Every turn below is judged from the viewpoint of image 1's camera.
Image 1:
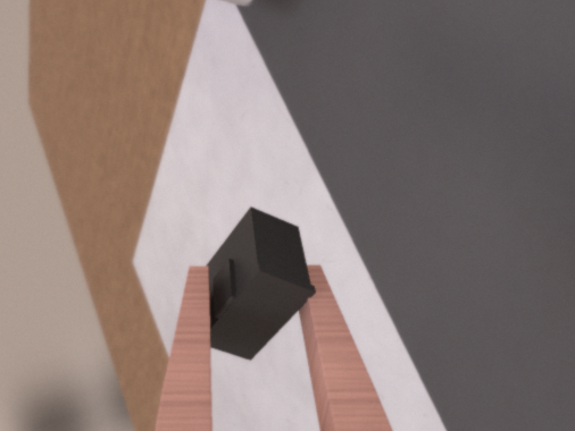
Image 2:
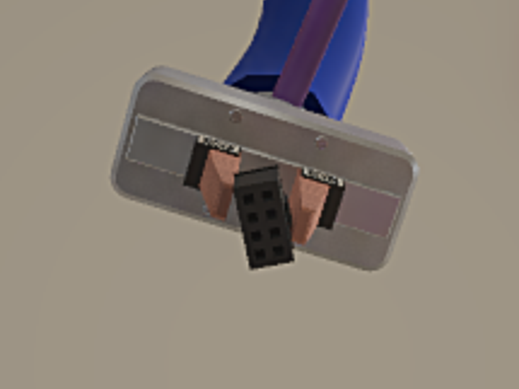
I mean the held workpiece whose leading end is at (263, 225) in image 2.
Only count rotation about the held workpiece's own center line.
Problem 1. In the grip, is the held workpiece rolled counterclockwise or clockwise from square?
clockwise
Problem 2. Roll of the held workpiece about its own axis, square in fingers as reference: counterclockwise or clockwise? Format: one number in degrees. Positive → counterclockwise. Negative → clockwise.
-28
